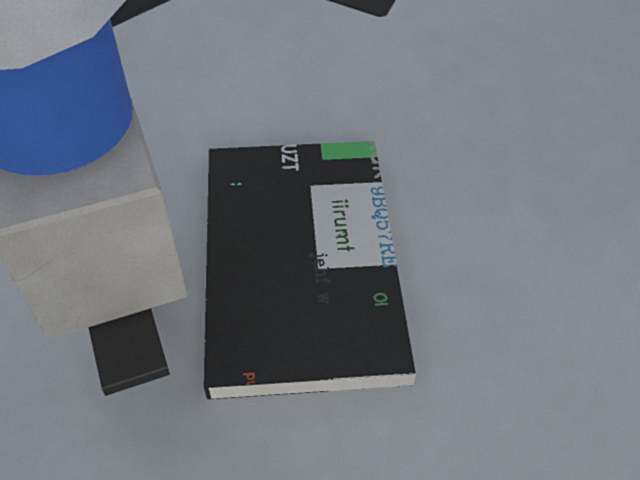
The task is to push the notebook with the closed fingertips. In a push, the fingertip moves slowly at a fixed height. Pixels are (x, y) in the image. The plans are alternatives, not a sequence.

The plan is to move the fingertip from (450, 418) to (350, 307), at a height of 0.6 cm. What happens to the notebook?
It slides along with almost no turn.

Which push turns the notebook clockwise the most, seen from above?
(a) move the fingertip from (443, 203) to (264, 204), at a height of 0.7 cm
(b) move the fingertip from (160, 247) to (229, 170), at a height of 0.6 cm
(b)
